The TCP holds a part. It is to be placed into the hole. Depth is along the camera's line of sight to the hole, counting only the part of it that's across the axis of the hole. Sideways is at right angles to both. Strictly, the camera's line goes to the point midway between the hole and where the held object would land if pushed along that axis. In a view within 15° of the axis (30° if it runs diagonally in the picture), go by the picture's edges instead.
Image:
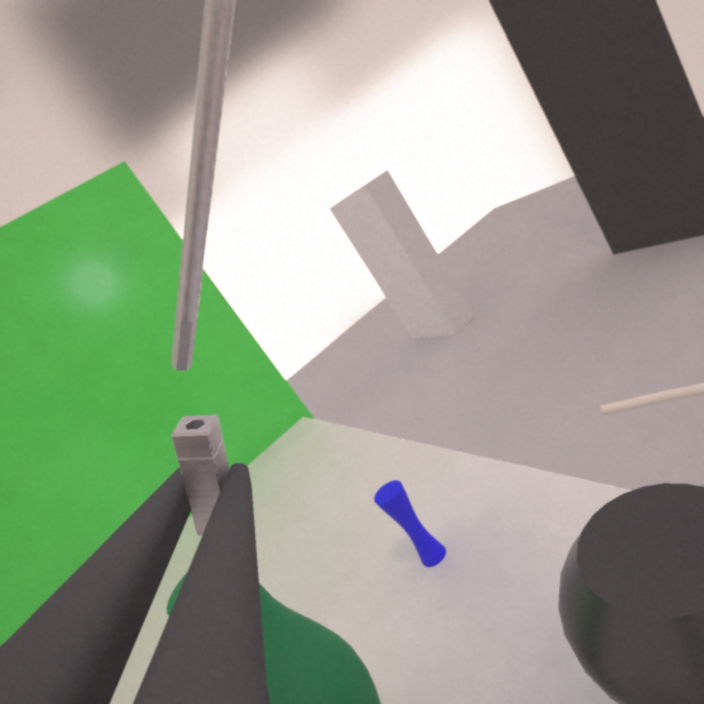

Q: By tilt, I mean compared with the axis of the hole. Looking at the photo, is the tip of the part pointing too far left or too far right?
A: It's pointing too far left.

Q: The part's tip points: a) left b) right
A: a

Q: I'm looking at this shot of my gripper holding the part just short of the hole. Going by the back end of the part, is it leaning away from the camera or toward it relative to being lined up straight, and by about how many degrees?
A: Toward the camera, 15°

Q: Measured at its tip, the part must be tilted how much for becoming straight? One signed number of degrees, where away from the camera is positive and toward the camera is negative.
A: -15°

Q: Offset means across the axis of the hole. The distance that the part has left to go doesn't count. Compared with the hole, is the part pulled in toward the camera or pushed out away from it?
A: Pulled in

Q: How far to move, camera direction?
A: 1.2 mm away from the camera.

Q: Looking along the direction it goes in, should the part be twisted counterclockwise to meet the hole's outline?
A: No.
